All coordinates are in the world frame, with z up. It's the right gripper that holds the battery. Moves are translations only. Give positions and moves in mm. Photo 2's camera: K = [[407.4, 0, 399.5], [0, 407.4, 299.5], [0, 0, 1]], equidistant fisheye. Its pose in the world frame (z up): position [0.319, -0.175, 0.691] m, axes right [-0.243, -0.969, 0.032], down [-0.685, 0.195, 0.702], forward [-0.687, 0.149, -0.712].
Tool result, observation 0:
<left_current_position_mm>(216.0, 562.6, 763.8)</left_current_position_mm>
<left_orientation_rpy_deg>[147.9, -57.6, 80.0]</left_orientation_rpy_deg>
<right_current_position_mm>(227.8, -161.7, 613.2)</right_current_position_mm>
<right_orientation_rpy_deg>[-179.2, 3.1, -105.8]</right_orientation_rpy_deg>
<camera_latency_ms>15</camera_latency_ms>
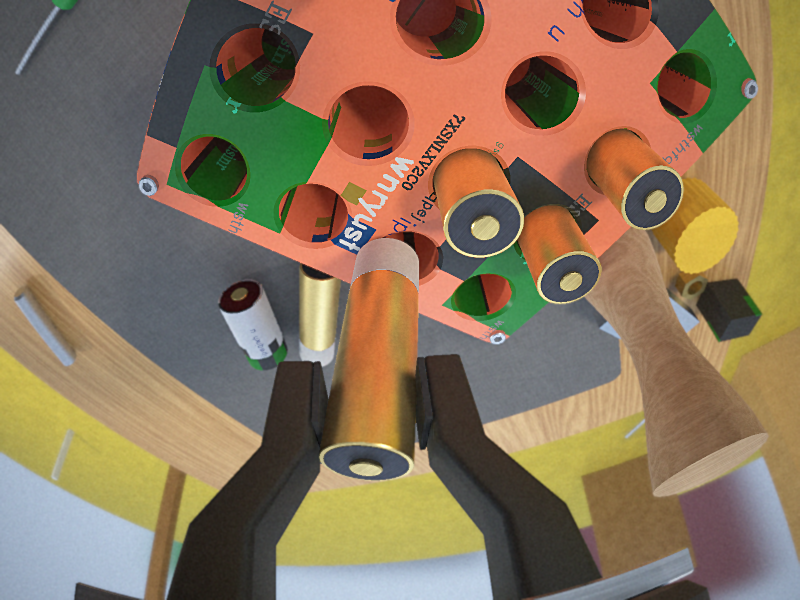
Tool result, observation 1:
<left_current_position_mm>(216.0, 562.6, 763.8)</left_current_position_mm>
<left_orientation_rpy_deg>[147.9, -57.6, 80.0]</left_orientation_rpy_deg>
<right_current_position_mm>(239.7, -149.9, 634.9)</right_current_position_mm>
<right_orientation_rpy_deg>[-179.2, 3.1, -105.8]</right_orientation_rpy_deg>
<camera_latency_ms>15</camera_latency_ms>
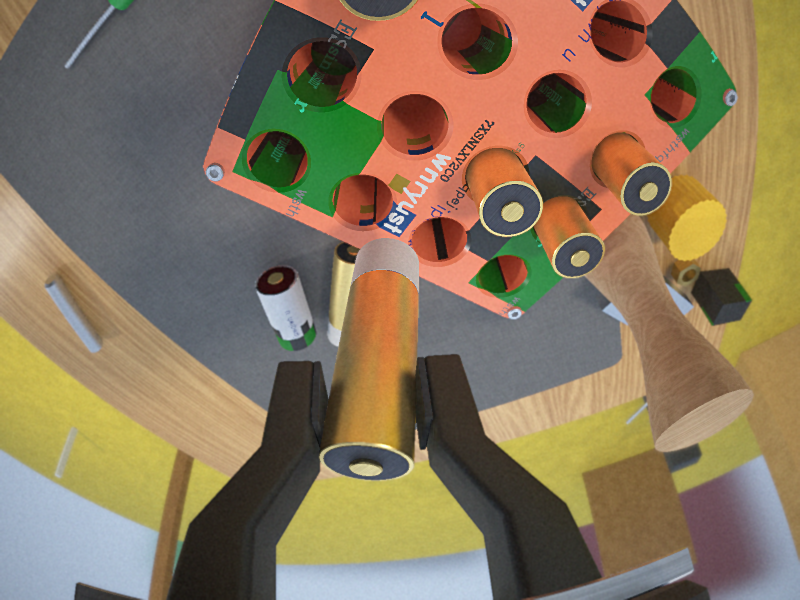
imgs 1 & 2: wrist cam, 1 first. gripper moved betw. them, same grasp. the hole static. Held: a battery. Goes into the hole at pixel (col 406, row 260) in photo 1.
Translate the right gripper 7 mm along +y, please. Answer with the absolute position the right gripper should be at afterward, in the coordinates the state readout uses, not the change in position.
(239.7, -142.9, 634.9)
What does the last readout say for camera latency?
15 ms
